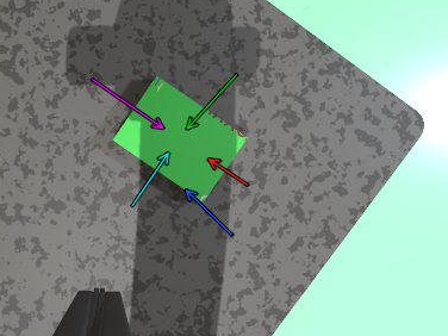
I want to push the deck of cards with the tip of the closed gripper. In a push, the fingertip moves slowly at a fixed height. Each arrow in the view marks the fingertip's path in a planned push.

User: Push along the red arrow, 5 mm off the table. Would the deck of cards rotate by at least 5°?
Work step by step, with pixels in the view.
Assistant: The push goes from (247, 184) to (209, 159).
In the view, it goes mostly left.
The center of mass is at (178, 138).
The push's line passes through the center of mass.
Pushing left, through the center of mass, slides it with almost no turn.
Answer: No.
